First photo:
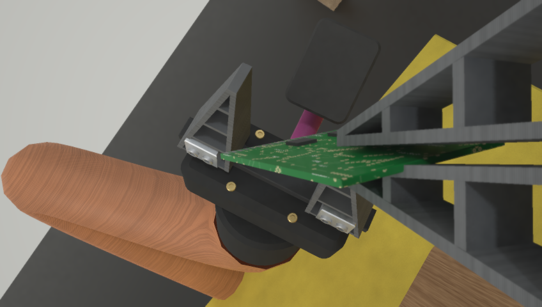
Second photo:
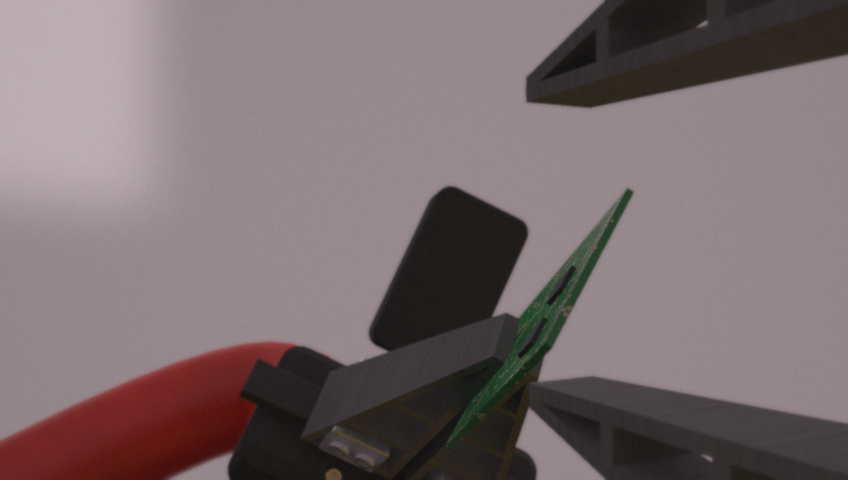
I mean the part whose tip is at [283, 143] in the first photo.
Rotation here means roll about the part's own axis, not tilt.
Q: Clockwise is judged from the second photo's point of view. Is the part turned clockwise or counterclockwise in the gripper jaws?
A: Clockwise
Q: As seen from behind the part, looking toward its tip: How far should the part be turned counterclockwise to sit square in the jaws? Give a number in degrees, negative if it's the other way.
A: -10.6
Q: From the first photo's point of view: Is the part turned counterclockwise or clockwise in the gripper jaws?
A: Counterclockwise
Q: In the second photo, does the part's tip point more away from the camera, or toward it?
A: Toward
